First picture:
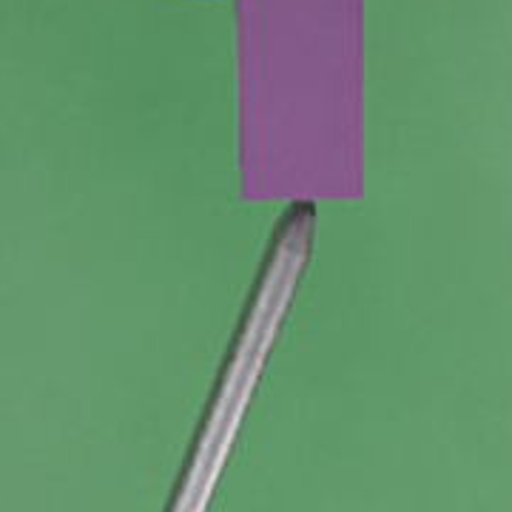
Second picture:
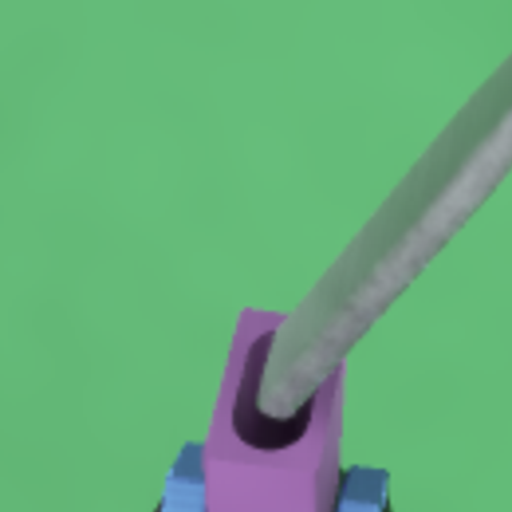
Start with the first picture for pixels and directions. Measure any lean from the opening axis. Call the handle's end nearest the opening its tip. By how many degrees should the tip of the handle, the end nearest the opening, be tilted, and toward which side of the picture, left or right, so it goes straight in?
21.9° to the left
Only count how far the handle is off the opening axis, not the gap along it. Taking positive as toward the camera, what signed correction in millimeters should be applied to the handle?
-1.7 mm
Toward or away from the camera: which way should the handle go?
Away from the camera
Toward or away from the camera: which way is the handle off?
Toward the camera
